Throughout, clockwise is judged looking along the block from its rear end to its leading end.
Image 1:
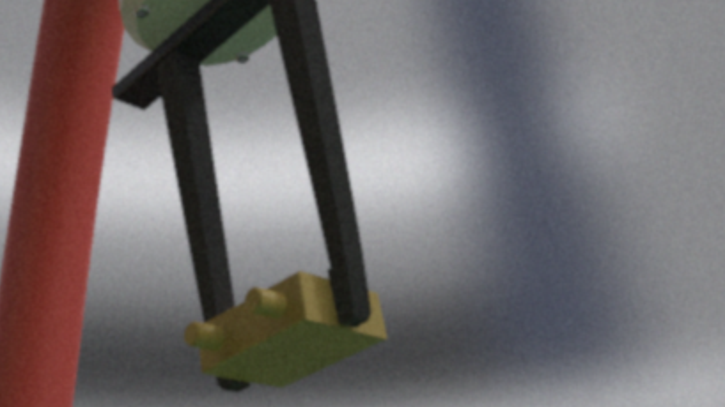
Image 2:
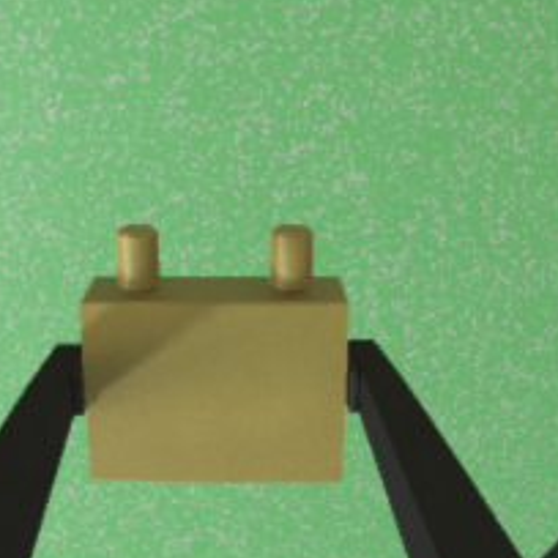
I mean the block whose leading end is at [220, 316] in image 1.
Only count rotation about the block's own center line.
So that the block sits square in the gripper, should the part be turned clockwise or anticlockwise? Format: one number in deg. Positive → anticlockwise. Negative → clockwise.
-3
